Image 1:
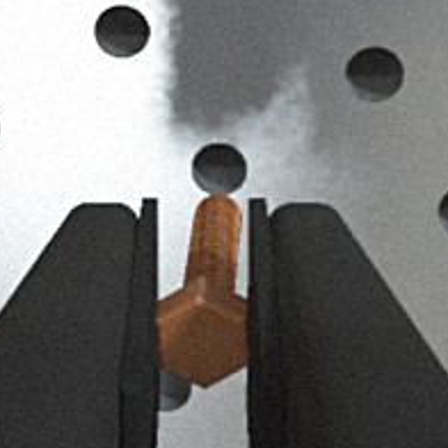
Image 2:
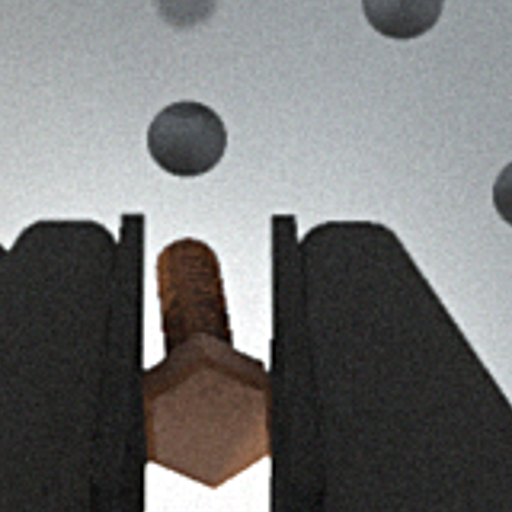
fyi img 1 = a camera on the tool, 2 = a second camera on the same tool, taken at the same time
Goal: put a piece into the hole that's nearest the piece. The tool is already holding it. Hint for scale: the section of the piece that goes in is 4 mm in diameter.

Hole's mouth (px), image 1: (219, 169)
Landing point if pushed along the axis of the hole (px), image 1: (221, 145)
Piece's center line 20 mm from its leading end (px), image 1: (202, 332)
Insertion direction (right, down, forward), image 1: [0.06, -0.25, 0.97]
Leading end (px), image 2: (187, 267)
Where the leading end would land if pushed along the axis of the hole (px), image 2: (184, 173)
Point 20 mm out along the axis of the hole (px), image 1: (215, 258)
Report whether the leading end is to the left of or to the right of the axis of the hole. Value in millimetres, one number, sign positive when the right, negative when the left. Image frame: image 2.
-0.3
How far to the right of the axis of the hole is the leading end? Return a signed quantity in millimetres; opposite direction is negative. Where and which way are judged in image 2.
-0.3
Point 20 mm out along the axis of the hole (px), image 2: (191, 249)
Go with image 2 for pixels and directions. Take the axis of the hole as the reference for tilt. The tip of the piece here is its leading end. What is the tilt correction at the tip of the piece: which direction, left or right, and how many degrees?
Right, 2°
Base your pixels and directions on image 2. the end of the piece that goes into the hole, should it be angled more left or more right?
right
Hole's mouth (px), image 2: (187, 139)
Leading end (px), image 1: (218, 214)
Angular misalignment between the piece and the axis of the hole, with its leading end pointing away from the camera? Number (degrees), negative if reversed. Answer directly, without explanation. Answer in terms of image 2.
1
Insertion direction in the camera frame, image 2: [0.01, -0.22, 0.97]
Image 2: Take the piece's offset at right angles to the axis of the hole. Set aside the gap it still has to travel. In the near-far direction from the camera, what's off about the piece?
It's too far from the camera.
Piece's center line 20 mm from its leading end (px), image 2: (207, 411)
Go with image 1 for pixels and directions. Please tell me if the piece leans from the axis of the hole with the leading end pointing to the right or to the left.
Right
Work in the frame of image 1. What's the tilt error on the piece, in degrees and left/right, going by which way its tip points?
2° right
